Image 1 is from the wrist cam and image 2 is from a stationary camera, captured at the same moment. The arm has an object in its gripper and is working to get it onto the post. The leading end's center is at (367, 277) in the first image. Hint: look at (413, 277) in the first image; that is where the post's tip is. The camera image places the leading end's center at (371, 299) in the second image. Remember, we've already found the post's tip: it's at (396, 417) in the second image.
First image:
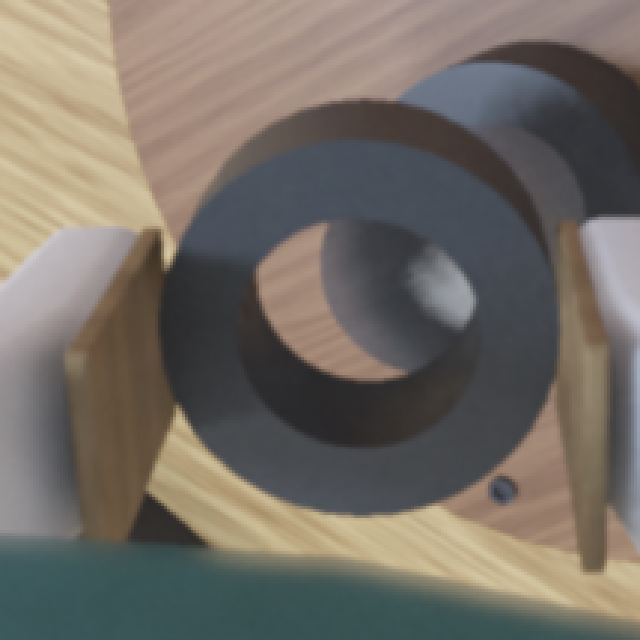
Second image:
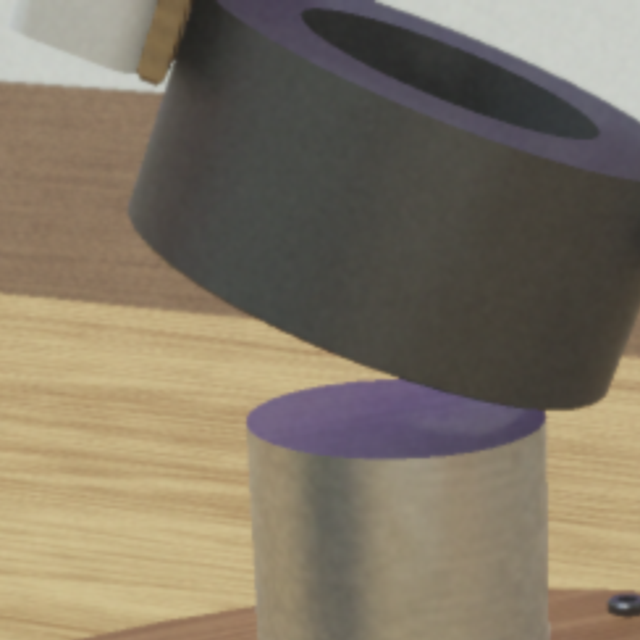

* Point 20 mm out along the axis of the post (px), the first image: (338, 332)
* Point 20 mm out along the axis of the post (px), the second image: (388, 155)
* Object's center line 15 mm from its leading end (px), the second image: (437, 114)
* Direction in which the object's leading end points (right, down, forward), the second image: [-0.37, 0.84, 0.41]
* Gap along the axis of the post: 8.7 mm
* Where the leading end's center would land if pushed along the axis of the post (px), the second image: (375, 409)
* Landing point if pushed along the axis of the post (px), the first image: (399, 255)
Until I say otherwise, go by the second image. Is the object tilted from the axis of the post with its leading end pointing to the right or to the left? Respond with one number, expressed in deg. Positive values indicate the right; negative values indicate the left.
-21.4
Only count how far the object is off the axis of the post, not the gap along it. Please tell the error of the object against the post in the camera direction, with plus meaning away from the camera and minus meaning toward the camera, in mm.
+2.5 mm
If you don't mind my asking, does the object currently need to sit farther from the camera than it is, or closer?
closer
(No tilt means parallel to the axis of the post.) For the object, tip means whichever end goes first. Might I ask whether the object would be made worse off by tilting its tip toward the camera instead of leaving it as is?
No
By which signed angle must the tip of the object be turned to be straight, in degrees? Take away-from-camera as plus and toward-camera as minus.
-1.7°
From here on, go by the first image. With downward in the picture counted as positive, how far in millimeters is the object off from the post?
-2.4 mm
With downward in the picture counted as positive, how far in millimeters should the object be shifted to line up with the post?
+2.4 mm
